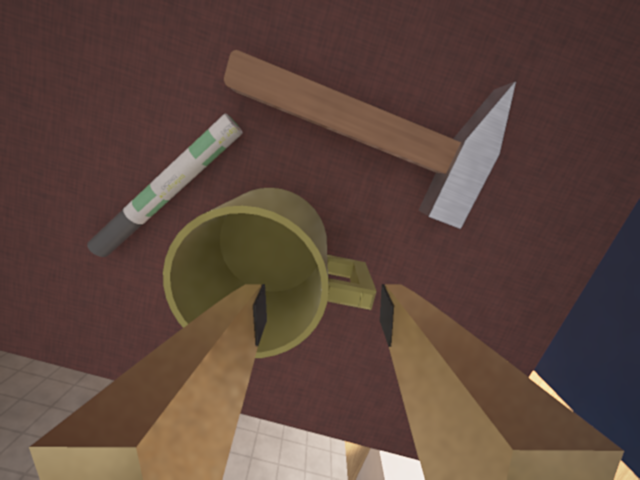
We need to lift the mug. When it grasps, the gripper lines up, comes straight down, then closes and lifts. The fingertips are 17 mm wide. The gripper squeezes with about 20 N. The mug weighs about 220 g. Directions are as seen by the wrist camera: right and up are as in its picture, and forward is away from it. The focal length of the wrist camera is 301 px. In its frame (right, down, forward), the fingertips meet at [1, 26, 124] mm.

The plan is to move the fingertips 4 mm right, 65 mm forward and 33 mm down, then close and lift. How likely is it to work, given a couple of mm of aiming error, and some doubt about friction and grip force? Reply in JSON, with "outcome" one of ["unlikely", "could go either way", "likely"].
{"outcome": "unlikely"}

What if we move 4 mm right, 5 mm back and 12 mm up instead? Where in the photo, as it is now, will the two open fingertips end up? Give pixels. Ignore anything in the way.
[274, 275] and [393, 275]

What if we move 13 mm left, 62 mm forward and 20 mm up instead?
[263, 249] and [339, 249]
